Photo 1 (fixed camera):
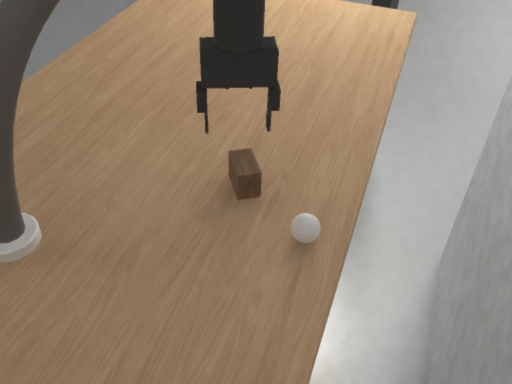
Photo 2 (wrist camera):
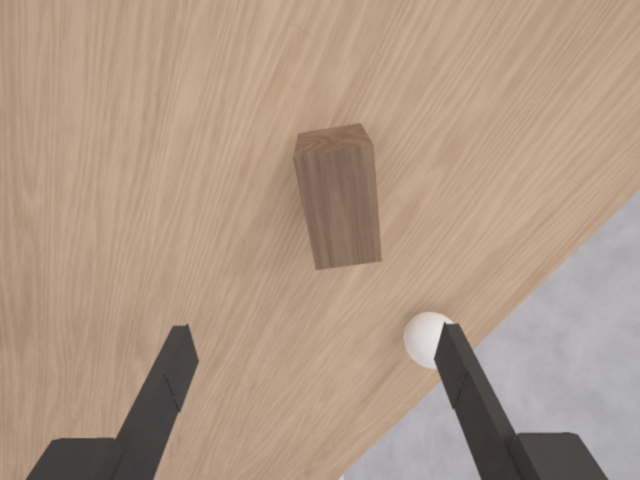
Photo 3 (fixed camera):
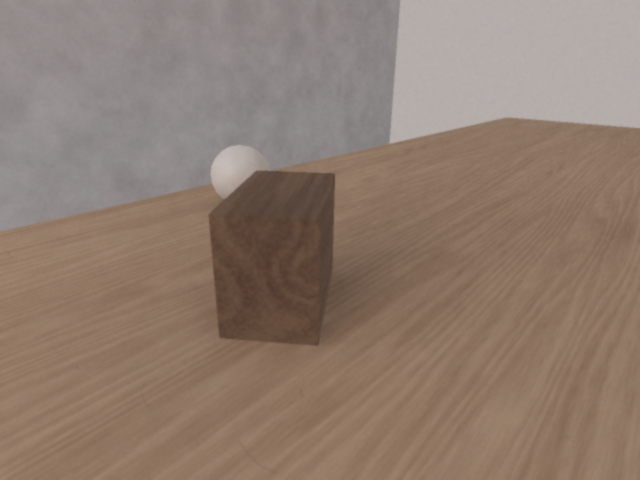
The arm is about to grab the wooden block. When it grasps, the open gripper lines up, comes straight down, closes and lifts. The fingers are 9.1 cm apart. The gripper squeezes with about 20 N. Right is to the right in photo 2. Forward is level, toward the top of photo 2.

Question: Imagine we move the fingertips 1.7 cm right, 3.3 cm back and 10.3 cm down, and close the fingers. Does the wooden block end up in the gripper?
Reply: No
